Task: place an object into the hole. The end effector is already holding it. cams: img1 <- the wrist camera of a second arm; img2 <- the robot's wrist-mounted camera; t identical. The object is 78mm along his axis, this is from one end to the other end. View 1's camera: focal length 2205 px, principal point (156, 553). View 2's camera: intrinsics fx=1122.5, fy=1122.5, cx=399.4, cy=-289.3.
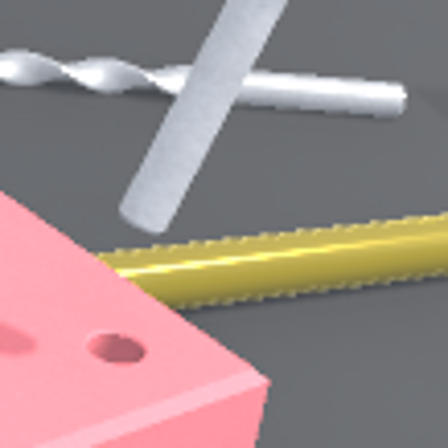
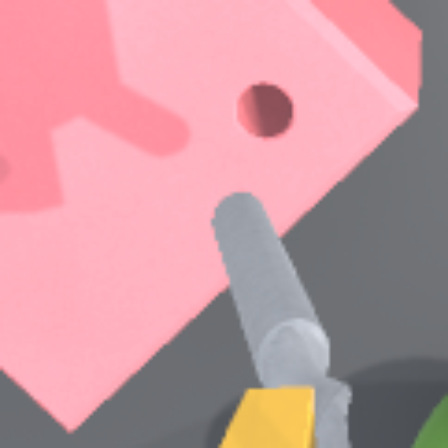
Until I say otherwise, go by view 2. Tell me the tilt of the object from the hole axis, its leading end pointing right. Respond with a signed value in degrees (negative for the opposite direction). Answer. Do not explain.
-13
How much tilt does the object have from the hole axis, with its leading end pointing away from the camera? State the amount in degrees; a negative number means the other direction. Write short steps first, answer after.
Leading end at (238, 218)
30 mm back along its center line: (284, 334)
If it were straight, that would be at (174, 420)
The difference has a component of 97.8 px towards the camera
At about 11.0 px/mm, that's 97.8 / 11.0 = 8.9 mm
Its tail end leans asin(8.9 / 30) = 17° that way, so its leading end points away from the camera
Answer: 17
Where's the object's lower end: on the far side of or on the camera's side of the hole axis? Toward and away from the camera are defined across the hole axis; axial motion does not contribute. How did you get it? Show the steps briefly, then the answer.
View 2: leading end at (238, 218), hole at (263, 112)
View 1: leading end at (139, 223), hole at (115, 346)
Let g be the gap along the axis, d the offset away from view 2's camera, and s the offset to the right in view 2
s ≈ 1.0 mm
In view 2 it looks 11.1 mm out along the axis: 0.46 g + 0.89 d - 0.01 s = 11.1
In view 1 it looks 14.7 mm out along the axis: 0.86 g - 0.49 d - 0.14 s = 14.7
Solving: g = 18.8 mm, d = 2.8 mm
Answer: Far side
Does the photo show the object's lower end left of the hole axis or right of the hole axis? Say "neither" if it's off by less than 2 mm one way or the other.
neither
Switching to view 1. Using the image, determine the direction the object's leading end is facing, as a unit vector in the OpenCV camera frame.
[-0.46, 0.82, 0.36]
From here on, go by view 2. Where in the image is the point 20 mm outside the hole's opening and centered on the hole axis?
(235, 198)
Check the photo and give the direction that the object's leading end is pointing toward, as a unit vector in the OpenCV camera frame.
[-0.27, 0.11, 0.96]
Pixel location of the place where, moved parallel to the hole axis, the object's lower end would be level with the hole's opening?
(265, 134)
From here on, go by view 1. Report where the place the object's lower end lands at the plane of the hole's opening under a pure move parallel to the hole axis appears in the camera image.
(115, 359)
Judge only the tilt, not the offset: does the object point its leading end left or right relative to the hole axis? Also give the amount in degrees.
Left, 17°
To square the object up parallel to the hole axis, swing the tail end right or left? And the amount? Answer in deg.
Left, 17°
